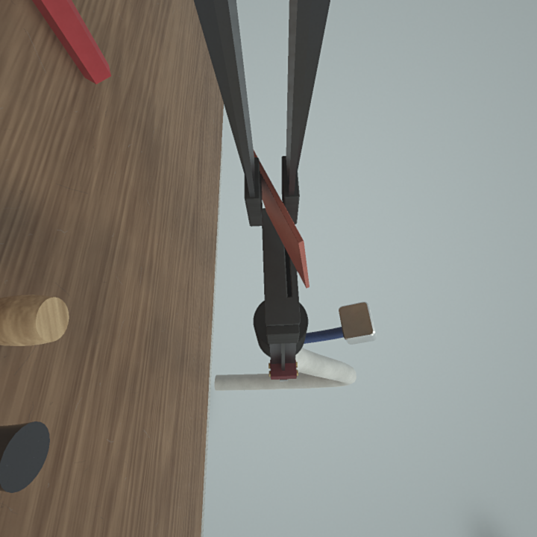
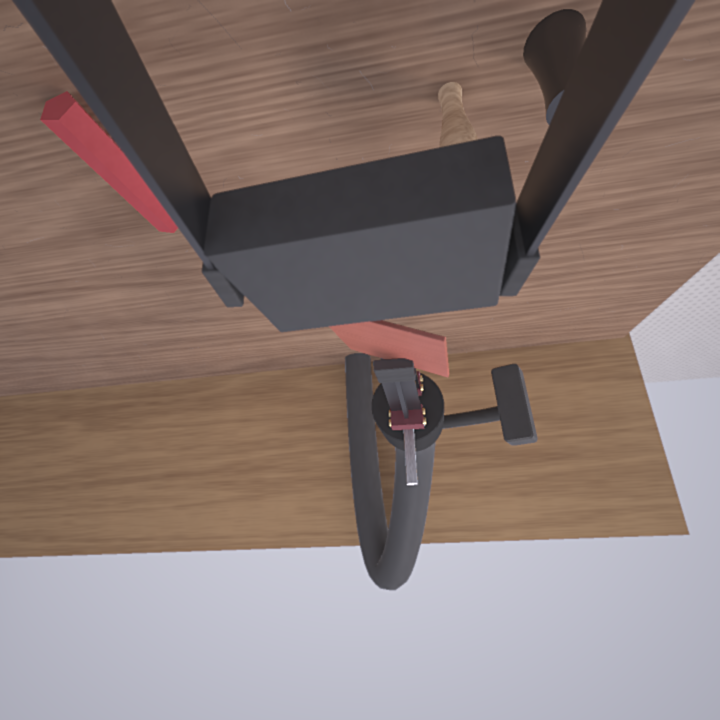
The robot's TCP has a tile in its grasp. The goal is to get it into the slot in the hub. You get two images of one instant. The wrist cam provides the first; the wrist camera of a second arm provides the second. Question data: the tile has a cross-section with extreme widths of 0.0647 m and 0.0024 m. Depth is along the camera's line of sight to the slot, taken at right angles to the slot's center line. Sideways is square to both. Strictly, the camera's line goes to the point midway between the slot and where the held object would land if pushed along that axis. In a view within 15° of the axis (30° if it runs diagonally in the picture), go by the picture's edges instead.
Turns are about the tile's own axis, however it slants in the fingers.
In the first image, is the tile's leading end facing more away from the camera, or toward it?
Away
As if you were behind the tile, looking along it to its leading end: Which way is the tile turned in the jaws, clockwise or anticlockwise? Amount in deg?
22.4° anticlockwise
